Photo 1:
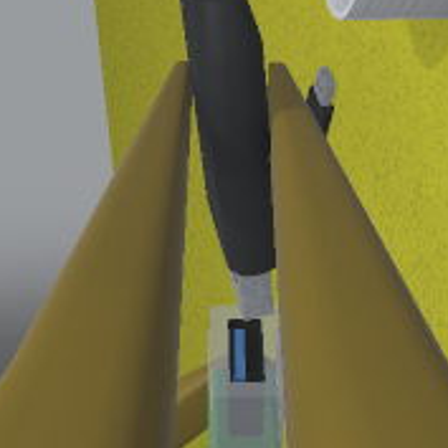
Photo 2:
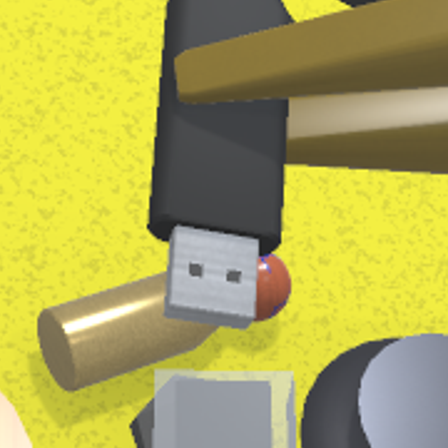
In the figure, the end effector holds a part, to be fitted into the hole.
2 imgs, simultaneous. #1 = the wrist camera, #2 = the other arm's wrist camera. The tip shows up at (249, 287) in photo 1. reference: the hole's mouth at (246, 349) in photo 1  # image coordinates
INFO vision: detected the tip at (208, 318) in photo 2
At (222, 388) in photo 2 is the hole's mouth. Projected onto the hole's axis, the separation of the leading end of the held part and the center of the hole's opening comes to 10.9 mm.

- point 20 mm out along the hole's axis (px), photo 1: (249, 248)
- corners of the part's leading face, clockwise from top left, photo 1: (225, 261), (255, 254), (275, 314), (243, 322)
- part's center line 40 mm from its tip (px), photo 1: (225, 67)
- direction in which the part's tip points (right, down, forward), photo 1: [0.07, 0.76, 0.65]
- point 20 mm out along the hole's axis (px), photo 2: (220, 259)
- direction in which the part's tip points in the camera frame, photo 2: [-0.06, 0.97, -0.25]
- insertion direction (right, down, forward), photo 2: [0.01, 0.94, -0.34]
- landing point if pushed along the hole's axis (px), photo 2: (209, 389)
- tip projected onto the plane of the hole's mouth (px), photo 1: (247, 340)
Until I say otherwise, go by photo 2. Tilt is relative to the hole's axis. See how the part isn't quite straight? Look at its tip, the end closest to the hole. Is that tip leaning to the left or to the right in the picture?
Left
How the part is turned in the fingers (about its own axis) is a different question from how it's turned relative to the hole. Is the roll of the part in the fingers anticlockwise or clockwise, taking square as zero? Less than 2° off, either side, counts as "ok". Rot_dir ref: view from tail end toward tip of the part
anticlockwise
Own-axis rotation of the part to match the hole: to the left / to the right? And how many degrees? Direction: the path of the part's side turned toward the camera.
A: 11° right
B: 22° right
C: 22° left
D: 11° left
D
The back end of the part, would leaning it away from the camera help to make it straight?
Yes
